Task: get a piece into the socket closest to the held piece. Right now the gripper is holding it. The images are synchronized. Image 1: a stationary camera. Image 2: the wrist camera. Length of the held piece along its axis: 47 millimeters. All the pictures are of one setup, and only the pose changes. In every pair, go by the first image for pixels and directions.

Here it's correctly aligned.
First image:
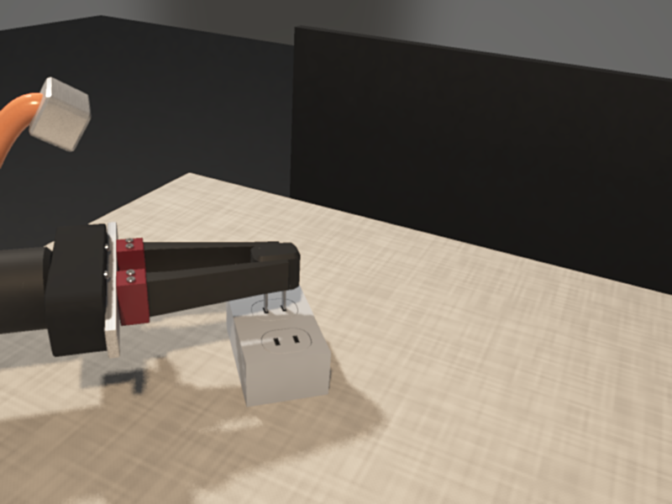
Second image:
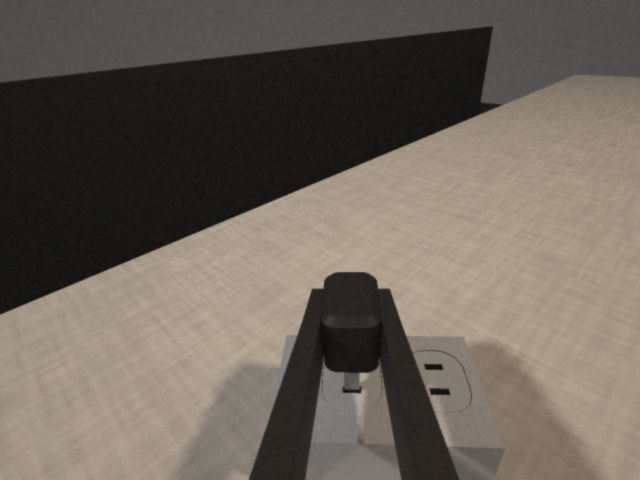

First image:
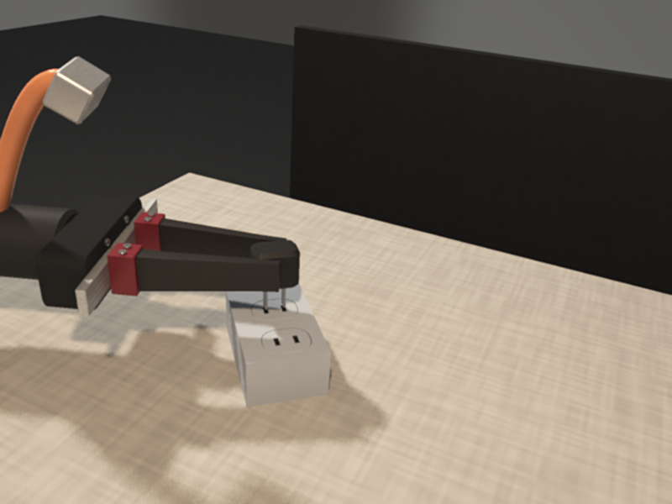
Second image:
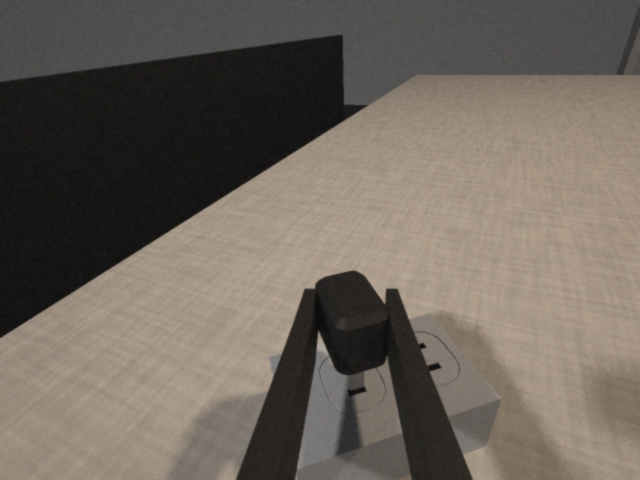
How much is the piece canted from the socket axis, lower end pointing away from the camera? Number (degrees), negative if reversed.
0

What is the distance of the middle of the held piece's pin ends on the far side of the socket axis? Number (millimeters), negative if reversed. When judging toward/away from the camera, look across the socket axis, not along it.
0.2

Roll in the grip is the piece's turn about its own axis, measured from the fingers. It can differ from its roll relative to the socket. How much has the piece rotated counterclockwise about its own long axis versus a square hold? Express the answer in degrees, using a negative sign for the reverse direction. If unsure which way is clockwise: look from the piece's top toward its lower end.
21

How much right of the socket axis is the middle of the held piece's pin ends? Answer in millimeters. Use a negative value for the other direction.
-0.3
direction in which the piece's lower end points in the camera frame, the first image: [-0.06, 0.88, 0.48]

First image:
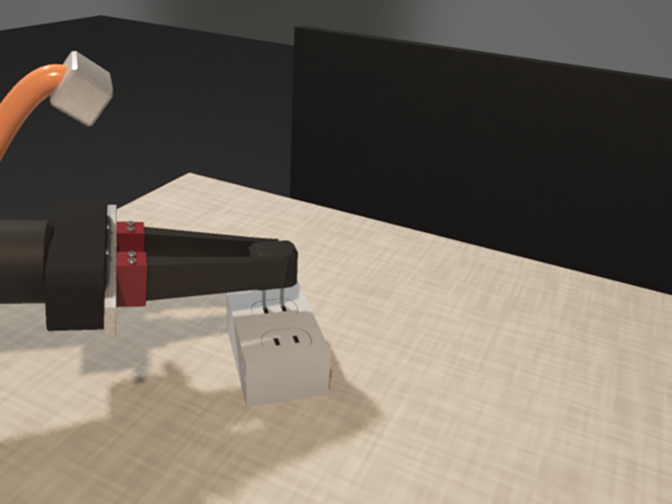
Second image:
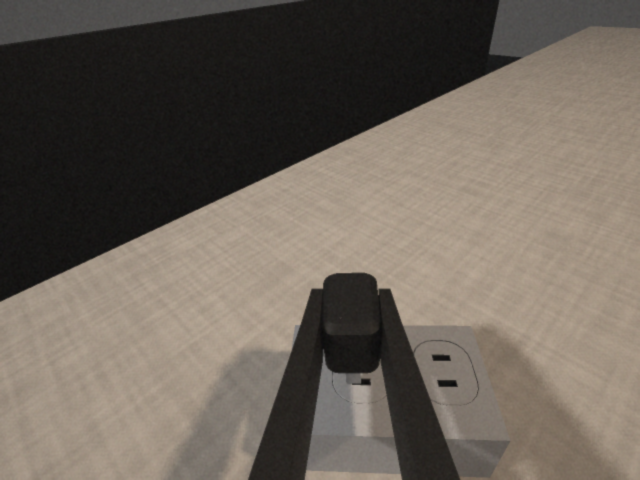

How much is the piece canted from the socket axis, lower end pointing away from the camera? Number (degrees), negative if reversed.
-1

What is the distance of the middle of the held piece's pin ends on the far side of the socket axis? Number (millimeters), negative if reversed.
3.2

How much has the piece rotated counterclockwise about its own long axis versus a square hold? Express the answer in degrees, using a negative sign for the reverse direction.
0

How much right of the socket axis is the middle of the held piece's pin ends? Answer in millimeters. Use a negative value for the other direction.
-1.3
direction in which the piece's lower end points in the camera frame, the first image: [-0.05, 0.89, 0.46]

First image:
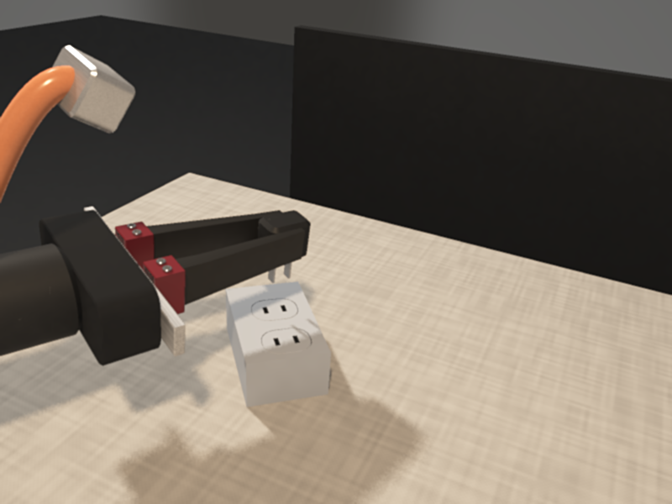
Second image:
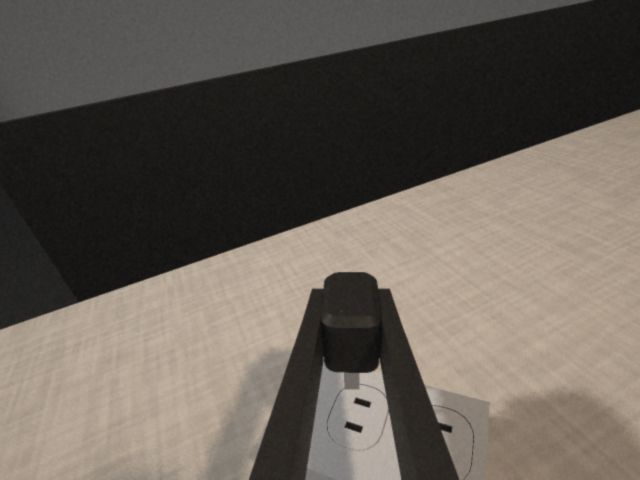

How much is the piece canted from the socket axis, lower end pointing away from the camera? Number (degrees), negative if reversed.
3

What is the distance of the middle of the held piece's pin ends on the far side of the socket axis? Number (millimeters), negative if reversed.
2.6

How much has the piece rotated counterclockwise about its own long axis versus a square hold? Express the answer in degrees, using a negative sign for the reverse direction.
0

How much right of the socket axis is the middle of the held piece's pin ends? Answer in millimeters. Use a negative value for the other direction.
2.5
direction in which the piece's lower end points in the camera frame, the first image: [-0.13, 0.85, 0.51]

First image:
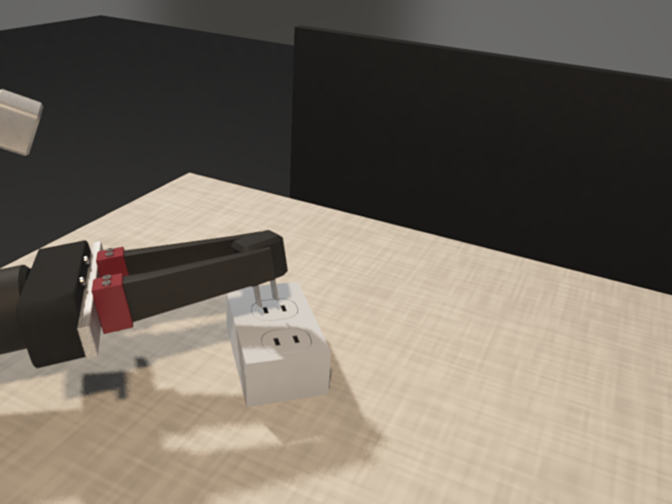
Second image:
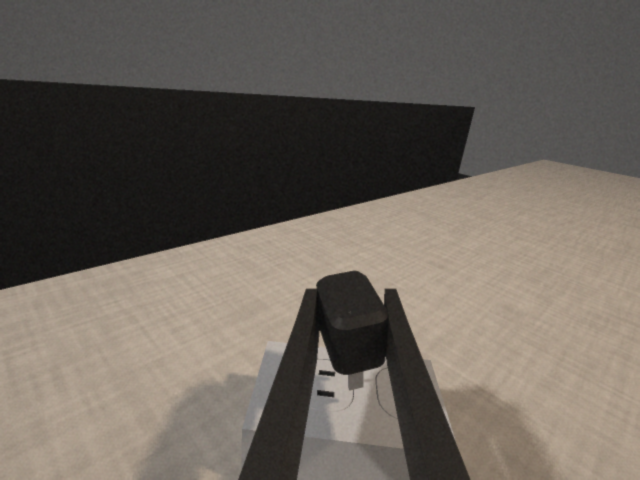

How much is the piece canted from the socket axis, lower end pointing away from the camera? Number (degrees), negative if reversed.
-6

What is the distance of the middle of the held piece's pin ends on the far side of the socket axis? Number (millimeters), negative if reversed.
-11.2

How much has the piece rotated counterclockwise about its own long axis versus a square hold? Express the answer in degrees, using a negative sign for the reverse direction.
18

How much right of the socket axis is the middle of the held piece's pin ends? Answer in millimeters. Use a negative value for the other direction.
-4.9
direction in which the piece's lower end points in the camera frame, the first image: [0.11, 0.92, 0.39]

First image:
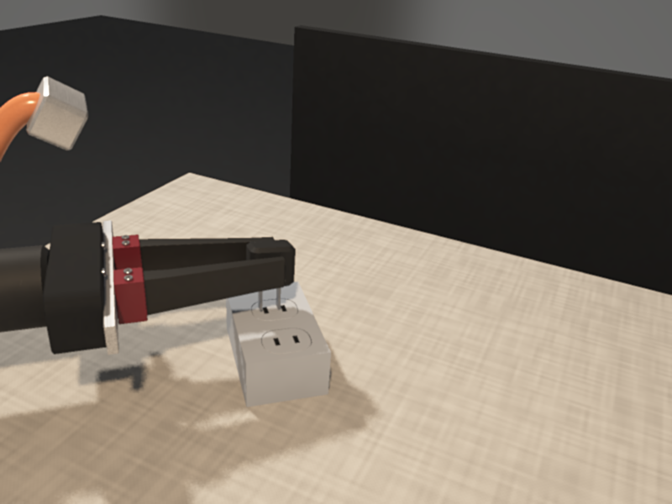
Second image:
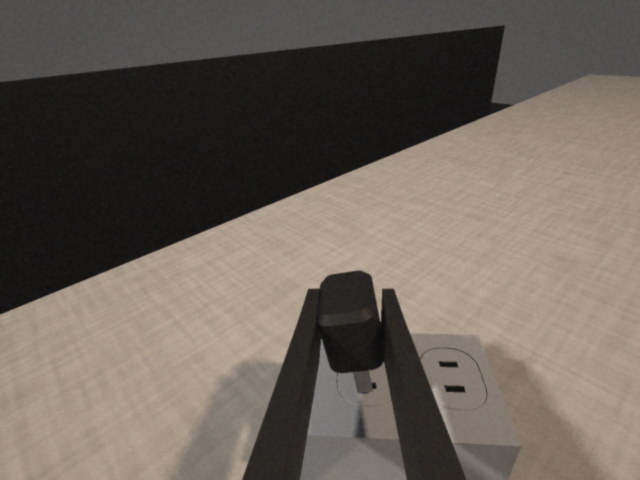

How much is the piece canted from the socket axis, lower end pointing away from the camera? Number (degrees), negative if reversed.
-10

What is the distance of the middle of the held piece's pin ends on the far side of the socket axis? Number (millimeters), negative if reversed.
0.0

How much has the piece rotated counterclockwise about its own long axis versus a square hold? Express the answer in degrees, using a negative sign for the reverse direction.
0

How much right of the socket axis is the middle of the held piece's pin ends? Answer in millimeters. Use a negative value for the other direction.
-3.9
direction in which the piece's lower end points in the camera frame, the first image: [-0.06, 0.95, 0.31]
